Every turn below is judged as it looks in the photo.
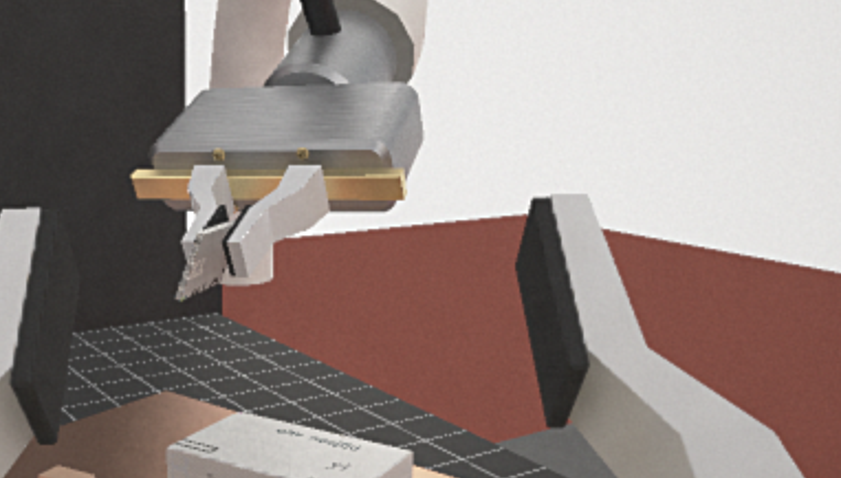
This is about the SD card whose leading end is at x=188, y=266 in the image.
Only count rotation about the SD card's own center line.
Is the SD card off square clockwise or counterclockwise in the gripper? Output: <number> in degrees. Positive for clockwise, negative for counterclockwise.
23
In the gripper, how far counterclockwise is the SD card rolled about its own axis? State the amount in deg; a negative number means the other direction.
-23
